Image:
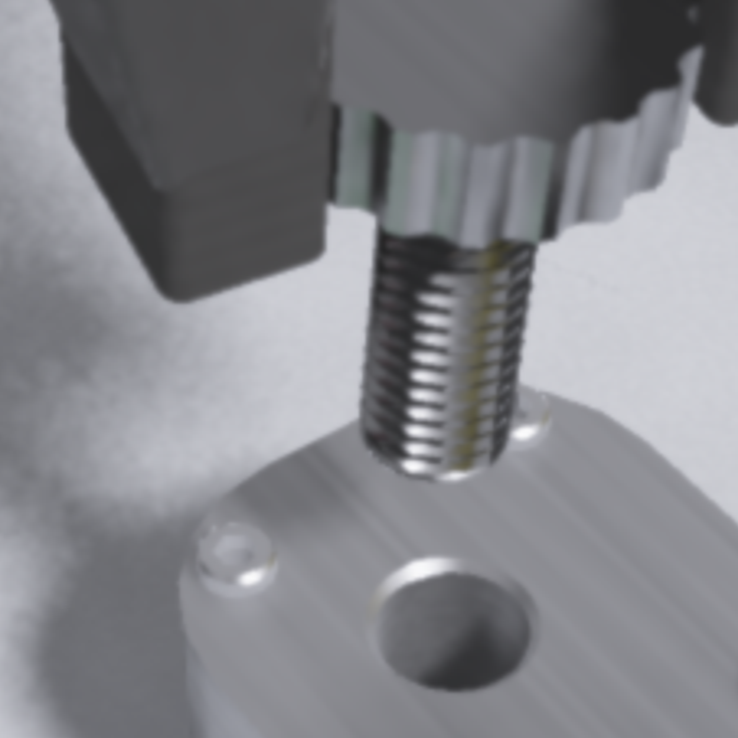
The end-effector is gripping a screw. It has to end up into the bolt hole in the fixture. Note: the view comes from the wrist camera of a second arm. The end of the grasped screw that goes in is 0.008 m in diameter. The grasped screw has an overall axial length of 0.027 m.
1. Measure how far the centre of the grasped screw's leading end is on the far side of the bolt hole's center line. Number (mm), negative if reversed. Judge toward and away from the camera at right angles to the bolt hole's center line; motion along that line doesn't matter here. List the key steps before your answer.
Tip at (433, 430), bolt hole at (452, 624)
Gap along the axis ≈ 12.4 mm
Pushed straight in, it lands at (428, 587)
Its miss has a component of 35.8 px away from the camera
Scale that way ≈ 13.91 px/mm
Offset = 35.8 / 13.91 = 2.6 mm
Final answer: 2.6
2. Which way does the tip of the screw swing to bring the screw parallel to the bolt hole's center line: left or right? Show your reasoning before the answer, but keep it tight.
Tip at (433, 430)
20 mm back along its center line: (469, 127)
If it were straight, that would be at (443, 125)
The difference has a component of 26.4 px right
At about 21.98 px/mm, that's 26.4 / 21.98 = 1.2 mm
Its upper end leans asin(1.2 / 20) = 3° that way, so its tip points left
Final answer: right
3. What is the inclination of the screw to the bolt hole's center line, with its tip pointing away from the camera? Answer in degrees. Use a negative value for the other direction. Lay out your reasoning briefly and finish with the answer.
If it were straight, the screw would be seen about 44° from end-on
It's seen about 44° from end-on
Its upper end leans 44 - 44 = 0°
Final answer: 0
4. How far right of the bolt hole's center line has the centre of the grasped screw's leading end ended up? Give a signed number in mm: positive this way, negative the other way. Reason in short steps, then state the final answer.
Tip at (433, 430), bolt hole at (452, 624)
Gap along the axis ≈ 12.4 mm
Pushed straight in, it lands at (428, 587)
Its miss has a component of 25.6 px left
Scale that way ≈ 18.35 px/mm
Offset = 25.6 / 18.35 = 1.4 mm
Final answer: -1.4
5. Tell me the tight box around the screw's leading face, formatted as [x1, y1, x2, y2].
[358, 378, 507, 485]
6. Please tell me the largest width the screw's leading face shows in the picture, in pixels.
149
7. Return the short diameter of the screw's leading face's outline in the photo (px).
106
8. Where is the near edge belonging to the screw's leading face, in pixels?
(430, 485)
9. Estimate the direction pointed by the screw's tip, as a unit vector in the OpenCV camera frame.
[-0.01, 0.66, 0.75]
